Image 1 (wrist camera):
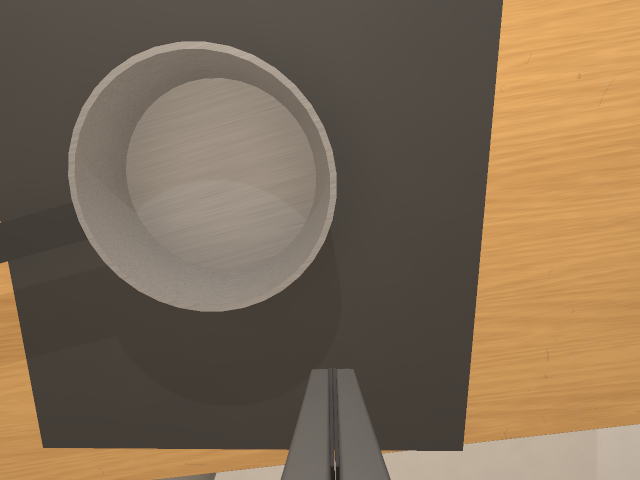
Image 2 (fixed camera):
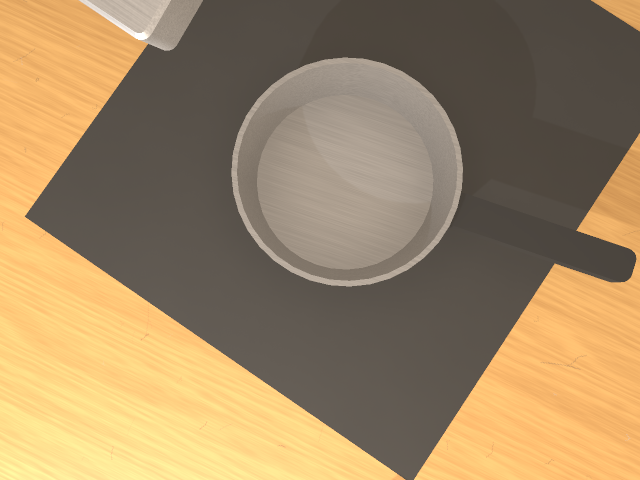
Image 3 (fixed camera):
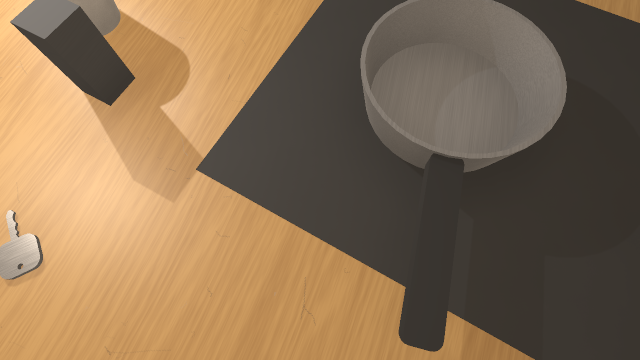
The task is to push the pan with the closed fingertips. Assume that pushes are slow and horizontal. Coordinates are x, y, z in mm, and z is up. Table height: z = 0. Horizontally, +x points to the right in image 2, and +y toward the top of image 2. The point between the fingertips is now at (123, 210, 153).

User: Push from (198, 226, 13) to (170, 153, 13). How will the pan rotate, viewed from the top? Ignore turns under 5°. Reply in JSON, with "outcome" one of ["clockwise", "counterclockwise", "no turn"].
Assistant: {"outcome": "no turn"}
